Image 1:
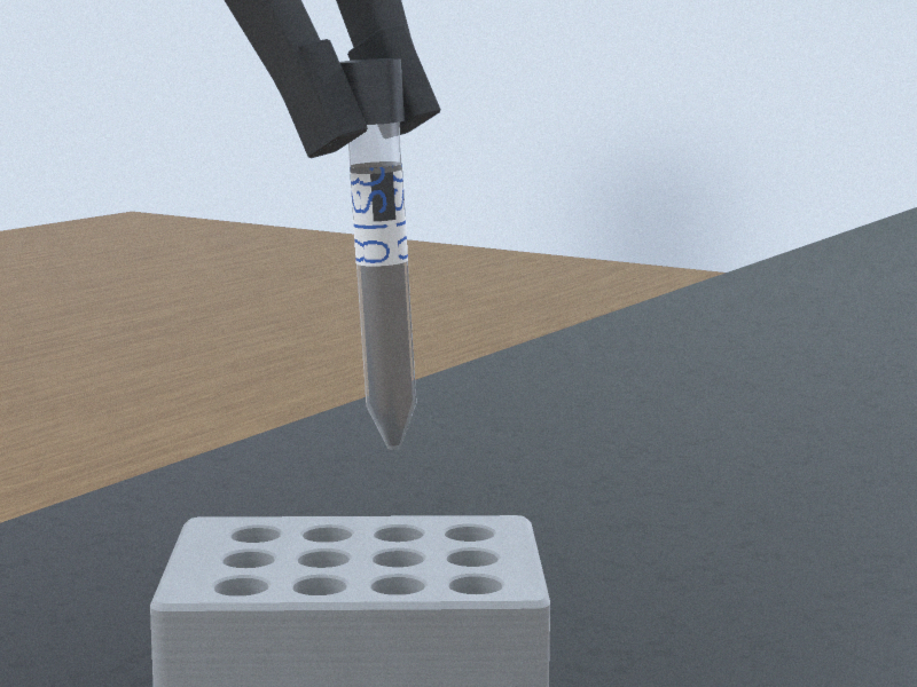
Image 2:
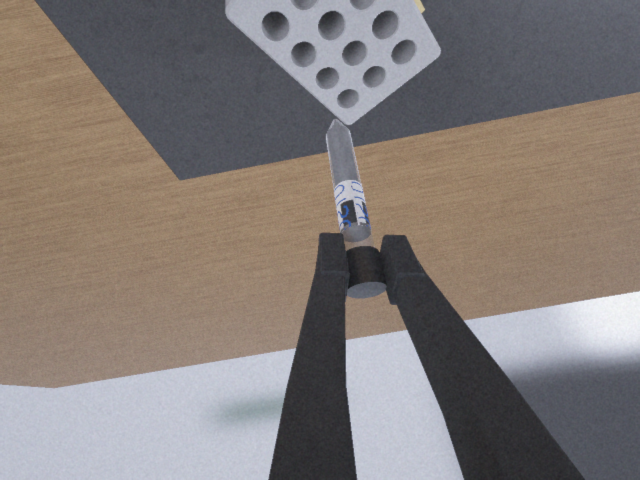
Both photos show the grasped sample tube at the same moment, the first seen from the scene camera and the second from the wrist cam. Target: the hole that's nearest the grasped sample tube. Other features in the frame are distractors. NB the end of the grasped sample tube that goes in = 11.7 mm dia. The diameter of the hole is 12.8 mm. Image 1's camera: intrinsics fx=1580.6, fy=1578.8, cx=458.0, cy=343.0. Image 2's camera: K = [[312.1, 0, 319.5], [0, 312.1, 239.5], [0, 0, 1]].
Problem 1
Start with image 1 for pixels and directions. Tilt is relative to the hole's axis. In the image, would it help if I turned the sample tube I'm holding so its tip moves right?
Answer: No
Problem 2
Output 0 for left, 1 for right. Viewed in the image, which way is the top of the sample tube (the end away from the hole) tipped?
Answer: 0
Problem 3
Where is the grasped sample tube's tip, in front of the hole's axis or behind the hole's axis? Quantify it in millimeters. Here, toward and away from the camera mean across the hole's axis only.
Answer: In front, 0.7 mm
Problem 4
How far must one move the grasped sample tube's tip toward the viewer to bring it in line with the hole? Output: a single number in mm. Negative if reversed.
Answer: -0.7
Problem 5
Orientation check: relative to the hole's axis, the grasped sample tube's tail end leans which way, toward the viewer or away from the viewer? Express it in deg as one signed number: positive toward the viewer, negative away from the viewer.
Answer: 0
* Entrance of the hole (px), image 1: (397, 584)
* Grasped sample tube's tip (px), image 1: (394, 447)
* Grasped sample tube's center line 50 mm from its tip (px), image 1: (380, 234)
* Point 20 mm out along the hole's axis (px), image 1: (397, 503)
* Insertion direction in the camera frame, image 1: [-0.01, 0.98, 0.21]
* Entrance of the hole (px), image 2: (327, 79)
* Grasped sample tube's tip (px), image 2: (335, 121)
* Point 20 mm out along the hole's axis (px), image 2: (333, 103)
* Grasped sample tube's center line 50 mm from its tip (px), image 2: (350, 201)
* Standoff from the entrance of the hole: 33.8 mm
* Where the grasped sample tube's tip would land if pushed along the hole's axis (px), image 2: (325, 79)
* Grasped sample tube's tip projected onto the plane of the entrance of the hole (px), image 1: (394, 585)
